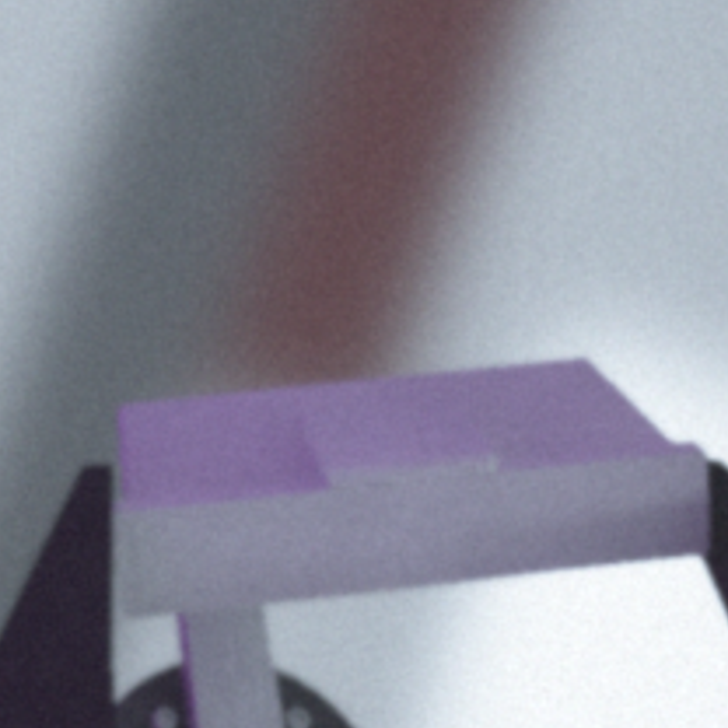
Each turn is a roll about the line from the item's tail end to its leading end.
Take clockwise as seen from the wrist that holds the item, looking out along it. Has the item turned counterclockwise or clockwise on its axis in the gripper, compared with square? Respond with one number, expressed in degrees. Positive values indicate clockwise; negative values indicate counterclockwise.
-5
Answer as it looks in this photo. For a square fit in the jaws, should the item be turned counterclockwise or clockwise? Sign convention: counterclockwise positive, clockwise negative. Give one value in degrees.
-5
